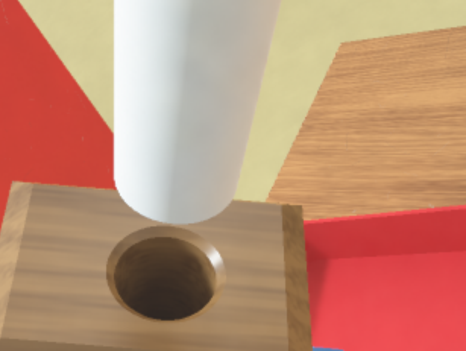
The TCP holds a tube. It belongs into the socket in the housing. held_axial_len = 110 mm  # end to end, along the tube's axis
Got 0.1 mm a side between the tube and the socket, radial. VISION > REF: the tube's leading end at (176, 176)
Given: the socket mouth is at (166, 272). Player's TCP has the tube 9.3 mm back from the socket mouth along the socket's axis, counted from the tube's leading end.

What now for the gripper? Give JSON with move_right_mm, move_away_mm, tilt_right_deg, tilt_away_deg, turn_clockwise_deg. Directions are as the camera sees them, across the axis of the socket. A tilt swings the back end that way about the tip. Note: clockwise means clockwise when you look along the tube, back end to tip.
{"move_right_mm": 0.0, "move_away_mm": 0.0, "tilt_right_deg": 0, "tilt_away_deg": 0, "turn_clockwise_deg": 0}
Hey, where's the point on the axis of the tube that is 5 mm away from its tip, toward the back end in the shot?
(184, 105)
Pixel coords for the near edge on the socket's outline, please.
(161, 315)
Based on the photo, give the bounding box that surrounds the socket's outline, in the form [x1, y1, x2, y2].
[114, 231, 217, 316]
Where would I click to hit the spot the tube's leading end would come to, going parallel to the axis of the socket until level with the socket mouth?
(165, 271)
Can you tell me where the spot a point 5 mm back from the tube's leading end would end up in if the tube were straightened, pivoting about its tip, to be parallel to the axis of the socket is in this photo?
(184, 106)
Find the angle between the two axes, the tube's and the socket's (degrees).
0°
